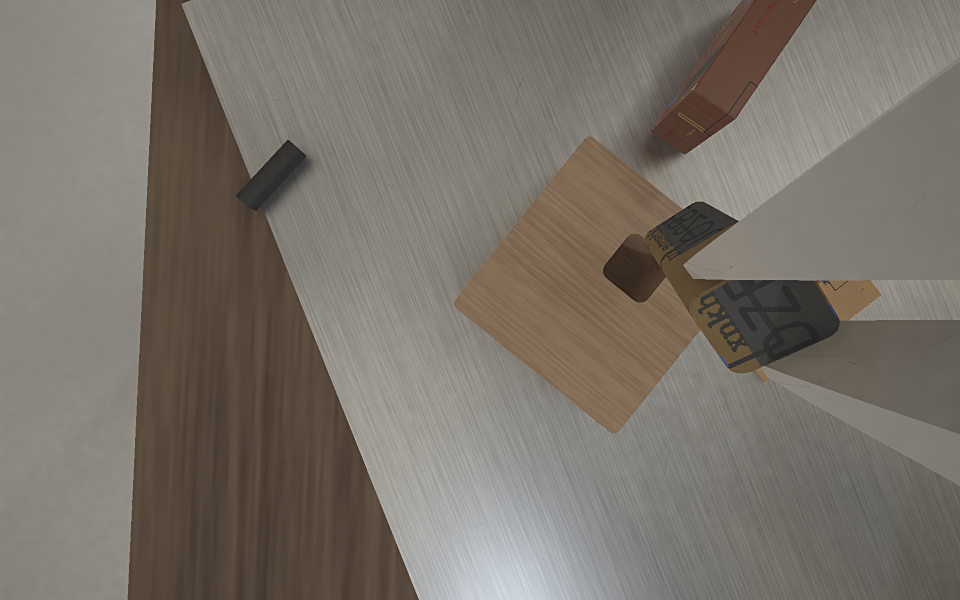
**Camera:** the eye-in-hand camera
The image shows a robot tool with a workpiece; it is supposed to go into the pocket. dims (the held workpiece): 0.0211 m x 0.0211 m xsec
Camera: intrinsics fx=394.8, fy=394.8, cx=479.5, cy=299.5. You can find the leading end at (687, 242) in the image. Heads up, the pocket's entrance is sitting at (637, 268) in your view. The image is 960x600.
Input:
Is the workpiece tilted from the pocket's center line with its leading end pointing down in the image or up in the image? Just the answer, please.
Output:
Up
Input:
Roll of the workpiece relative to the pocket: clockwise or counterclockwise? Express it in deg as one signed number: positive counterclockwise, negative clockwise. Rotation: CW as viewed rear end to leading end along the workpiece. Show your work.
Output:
Across its leading end, its midline runs from (658, 260) to (718, 224)
Matched to the pocket, that would run from (663, 265) to (713, 218)
So it's rolled about 14° clockwise
=> -14
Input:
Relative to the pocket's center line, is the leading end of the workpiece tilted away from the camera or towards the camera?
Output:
Away
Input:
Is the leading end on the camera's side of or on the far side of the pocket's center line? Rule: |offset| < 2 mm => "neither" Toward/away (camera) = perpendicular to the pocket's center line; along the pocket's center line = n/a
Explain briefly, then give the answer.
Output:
Leading end at (687, 242), pocket at (637, 268)
Gap along the axis ≈ 30.1 mm
Pushed straight in, it lands at (648, 253)
Its miss has a component of 13.7 px away from the camera
Scale that way ≈ 2.49 px/mm
Offset = 13.7 / 2.49 = 5.5 mm
=> Far side
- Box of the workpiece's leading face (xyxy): [642, 198, 734, 283]
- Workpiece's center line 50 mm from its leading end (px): (748, 303)
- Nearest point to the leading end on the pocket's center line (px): (674, 260)
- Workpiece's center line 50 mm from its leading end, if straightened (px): (819, 206)
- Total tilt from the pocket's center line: 26°
